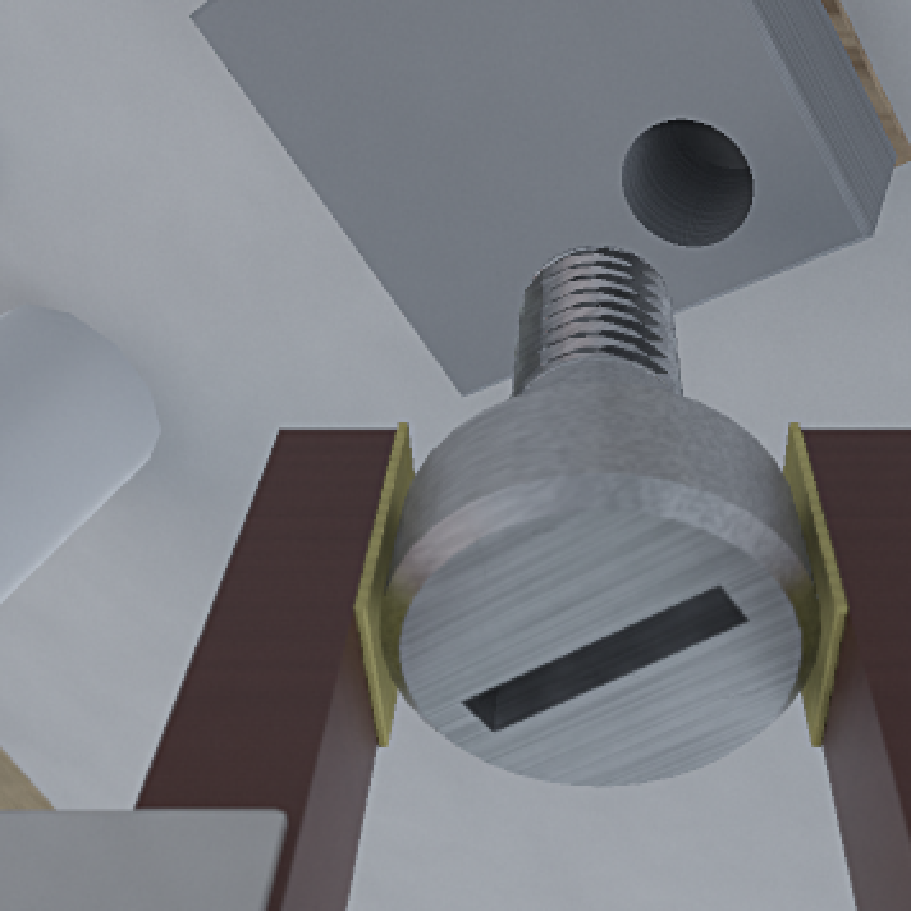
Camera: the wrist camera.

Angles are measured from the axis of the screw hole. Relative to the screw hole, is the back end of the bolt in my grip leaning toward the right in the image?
Yes
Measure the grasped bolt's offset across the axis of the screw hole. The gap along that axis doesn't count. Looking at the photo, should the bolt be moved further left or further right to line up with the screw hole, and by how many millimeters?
Further right, 1 mm
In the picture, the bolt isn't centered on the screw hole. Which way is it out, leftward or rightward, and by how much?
Leftward, 1 mm
